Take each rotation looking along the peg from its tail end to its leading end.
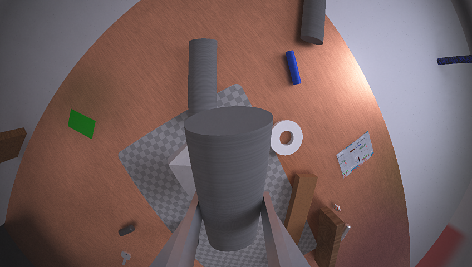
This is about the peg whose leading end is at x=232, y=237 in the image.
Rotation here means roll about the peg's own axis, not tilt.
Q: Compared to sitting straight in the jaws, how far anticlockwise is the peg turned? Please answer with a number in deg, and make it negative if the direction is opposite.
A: +15
